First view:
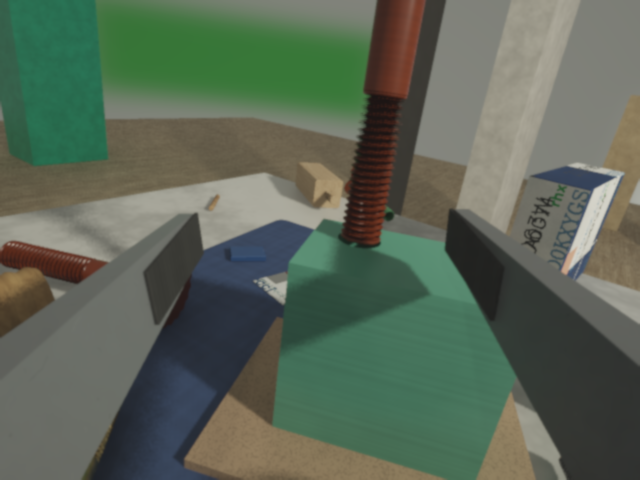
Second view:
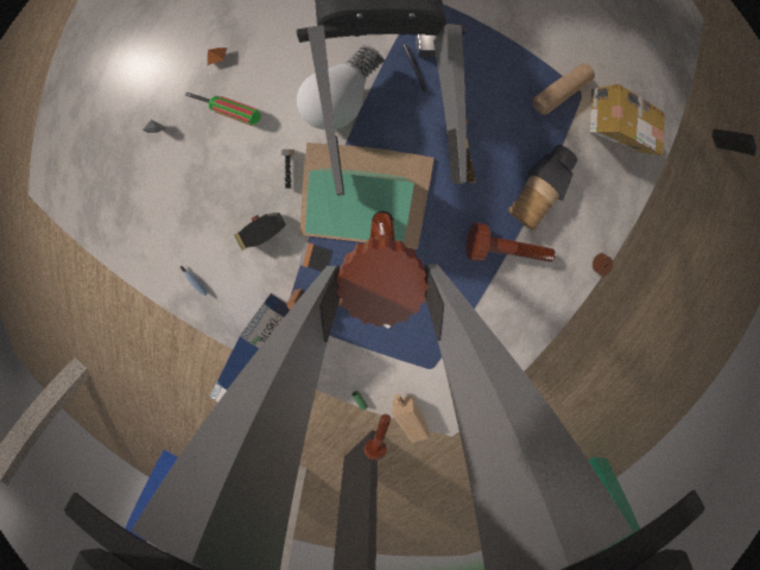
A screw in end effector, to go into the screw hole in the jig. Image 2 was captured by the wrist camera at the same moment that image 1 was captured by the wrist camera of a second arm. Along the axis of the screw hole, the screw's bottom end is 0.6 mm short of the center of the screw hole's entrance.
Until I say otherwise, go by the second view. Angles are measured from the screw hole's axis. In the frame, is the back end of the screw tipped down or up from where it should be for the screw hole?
down
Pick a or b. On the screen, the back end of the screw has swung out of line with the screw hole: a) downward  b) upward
a
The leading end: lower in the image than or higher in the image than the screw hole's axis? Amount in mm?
0 mm
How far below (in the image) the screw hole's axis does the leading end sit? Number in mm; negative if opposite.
0
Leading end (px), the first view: (360, 238)
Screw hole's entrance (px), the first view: (359, 239)
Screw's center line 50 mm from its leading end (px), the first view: (383, 103)
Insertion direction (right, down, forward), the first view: [-0.12, 0.92, 0.38]
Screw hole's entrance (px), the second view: (382, 221)
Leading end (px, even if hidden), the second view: (382, 222)
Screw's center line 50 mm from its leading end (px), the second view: (382, 245)
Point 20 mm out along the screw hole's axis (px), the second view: (382, 228)
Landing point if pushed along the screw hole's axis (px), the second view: (382, 222)
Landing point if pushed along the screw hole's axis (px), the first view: (360, 239)
